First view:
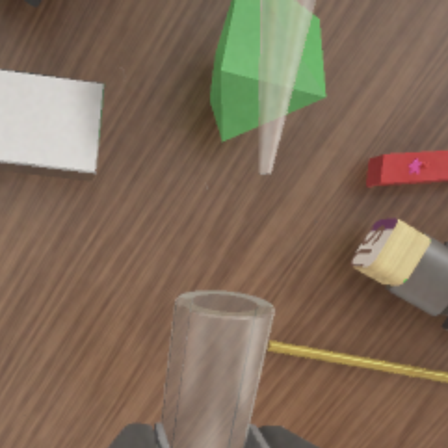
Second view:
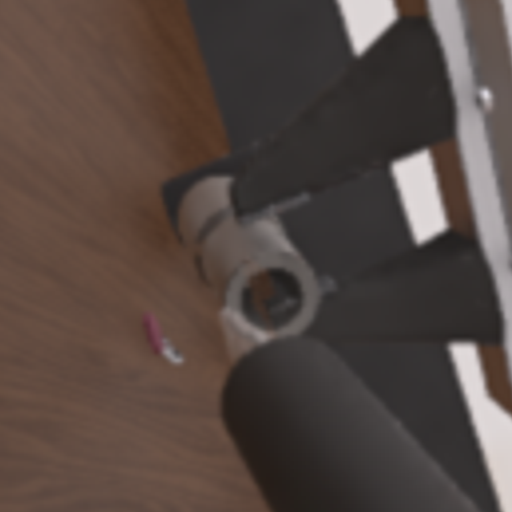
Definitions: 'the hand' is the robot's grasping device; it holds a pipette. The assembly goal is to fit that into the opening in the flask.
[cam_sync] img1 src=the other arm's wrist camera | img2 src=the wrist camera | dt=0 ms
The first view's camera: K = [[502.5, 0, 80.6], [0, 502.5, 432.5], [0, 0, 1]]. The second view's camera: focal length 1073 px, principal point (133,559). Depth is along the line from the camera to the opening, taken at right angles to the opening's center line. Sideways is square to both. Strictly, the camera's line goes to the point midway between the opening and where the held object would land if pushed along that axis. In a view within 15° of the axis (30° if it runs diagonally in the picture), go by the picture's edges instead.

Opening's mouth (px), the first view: (224,302)
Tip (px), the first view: (264,173)
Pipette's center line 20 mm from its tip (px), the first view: (283,36)
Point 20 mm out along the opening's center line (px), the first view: (243,185)
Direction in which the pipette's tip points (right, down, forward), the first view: [0.05, 0.83, 0.56]
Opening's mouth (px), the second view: (271,299)
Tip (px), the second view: (225,315)
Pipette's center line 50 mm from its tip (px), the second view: (306,429)
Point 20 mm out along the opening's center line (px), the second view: (290,327)
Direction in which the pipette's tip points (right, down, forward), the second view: [-0.14, -0.50, 0.86]
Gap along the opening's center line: 21.5 mm
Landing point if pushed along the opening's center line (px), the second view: (211,286)
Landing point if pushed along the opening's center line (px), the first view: (243,289)

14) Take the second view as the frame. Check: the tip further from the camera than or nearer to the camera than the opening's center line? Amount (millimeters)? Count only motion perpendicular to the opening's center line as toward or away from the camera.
Nearer, 8.2 mm

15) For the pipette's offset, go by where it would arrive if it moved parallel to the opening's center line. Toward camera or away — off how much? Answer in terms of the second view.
8.2 mm toward the camera.

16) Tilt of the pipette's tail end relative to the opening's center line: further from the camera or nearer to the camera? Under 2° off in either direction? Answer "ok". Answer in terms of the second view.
Further

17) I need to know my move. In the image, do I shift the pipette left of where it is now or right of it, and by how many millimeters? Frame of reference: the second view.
Right of it, 8.5 mm

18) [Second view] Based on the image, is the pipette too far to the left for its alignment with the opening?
Yes

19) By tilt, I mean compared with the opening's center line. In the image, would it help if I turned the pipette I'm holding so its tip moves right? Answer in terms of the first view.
No

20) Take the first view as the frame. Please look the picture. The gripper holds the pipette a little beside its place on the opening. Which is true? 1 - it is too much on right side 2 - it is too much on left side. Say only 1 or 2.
1

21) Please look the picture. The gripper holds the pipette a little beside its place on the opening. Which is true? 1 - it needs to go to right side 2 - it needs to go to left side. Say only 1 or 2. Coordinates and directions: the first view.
2
